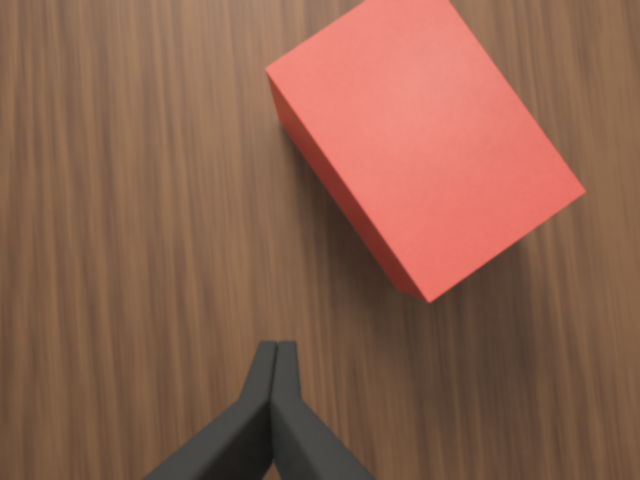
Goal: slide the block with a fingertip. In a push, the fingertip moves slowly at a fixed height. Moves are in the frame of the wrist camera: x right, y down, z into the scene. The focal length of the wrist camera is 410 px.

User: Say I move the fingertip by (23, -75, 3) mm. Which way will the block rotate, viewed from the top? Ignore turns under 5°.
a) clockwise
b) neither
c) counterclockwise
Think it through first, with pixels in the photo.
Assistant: The push goes from (279, 371) to (363, 101).
In the photo, it goes mostly up.
The center of mass is at (407, 150).
The push's line passes left of the center of mass.
Pushing up, left of the center of mass, turns it clockwise.
Answer: a

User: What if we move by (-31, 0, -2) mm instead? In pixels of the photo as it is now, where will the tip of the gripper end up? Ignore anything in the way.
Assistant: (163, 374)

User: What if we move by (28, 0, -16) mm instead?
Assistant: (392, 393)
